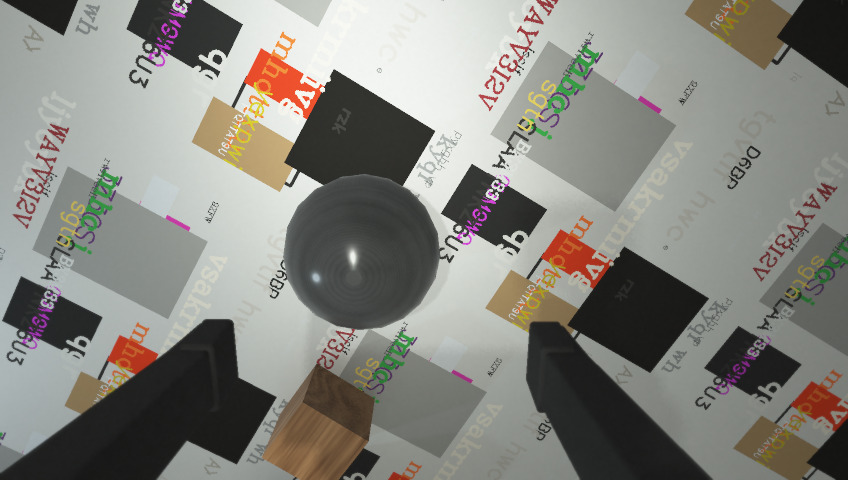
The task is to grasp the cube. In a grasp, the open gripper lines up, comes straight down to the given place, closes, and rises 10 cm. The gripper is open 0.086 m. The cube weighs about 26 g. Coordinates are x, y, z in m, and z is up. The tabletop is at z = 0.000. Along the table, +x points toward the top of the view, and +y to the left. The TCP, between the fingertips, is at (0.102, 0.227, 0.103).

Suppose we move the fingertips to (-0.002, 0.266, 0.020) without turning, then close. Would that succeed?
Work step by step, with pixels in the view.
Open fingertips: (231, 463) and (406, 464)
Their height above the table: 0.020 m
Way in: clear.
The fingers overlap it by 0.015 m from their tips.
They only catch its edge, so the first finger pushes it aside.
Answer: No.

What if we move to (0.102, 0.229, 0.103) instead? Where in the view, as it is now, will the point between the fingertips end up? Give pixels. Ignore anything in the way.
(374, 350)

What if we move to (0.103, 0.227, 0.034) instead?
(393, 270)

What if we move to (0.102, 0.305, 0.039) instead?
(202, 276)

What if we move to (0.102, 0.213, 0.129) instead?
(432, 397)
